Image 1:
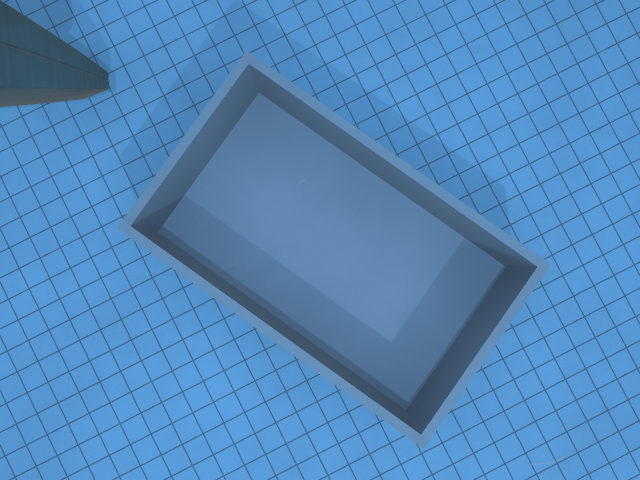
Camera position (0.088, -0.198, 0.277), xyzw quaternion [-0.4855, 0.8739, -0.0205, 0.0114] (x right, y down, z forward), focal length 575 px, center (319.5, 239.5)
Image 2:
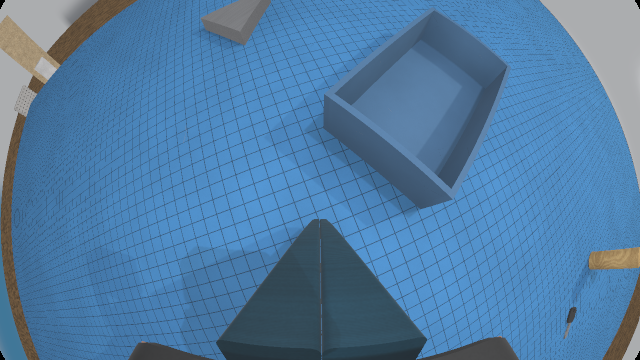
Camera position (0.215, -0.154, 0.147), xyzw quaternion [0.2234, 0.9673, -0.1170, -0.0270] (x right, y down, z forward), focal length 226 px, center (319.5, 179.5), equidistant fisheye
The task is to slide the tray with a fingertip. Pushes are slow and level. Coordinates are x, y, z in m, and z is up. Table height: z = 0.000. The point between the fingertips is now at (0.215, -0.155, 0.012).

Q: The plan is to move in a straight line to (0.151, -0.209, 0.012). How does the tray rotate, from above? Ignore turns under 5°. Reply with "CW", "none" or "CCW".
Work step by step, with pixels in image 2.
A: The push goes from (319, 231) to (368, 117).
In image 2, it goes mostly up.
The center of mass is at (431, 93).
The push's line passes left of the center of mass.
Pushing up, left of the center of mass, turns it clockwise.
Answer: CW
